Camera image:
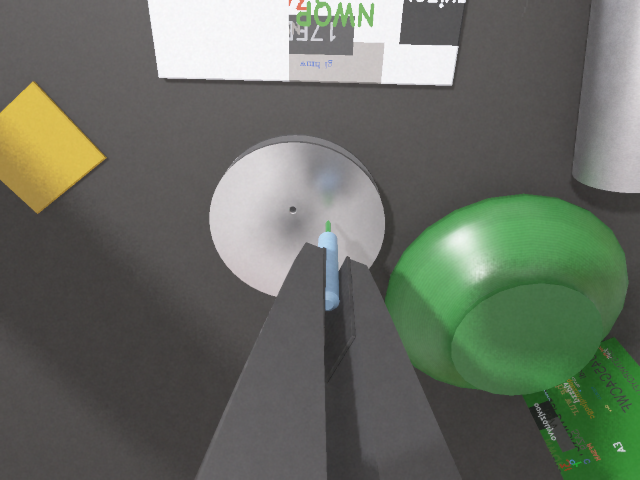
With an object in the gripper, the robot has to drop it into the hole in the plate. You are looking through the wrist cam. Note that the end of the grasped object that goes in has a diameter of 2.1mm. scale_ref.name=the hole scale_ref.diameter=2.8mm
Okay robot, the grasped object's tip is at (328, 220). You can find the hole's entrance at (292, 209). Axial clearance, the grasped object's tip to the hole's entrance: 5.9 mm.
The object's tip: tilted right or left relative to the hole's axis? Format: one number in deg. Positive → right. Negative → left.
0

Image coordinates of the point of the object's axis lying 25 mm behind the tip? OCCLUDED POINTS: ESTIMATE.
(327, 252)

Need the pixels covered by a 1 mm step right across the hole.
2.5

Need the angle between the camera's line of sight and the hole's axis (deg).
25

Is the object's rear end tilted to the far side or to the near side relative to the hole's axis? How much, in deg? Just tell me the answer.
0 deg

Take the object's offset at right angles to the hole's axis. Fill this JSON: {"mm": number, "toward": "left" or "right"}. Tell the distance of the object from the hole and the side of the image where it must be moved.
{"mm": 14.5, "toward": "left"}

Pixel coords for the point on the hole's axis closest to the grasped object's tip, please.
(291, 216)

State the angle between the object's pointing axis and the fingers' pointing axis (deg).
0

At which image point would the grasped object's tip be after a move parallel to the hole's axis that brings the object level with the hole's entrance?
(328, 213)
